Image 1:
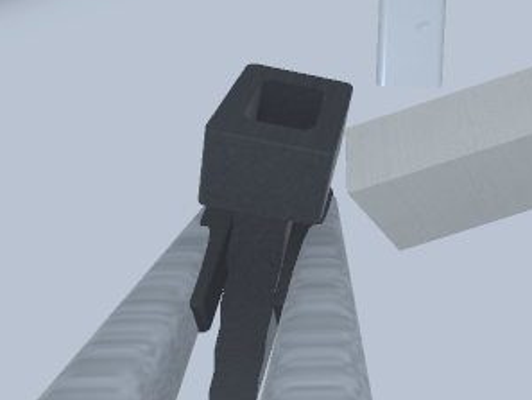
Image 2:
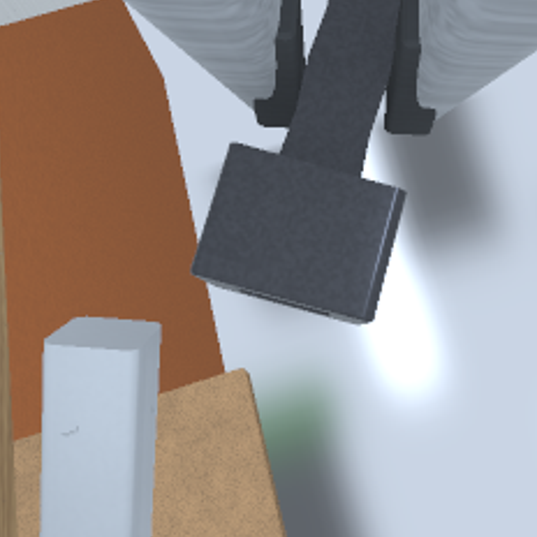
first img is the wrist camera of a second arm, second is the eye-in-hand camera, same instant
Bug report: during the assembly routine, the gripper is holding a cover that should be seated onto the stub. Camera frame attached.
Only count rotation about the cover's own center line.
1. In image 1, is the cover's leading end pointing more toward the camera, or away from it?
Toward
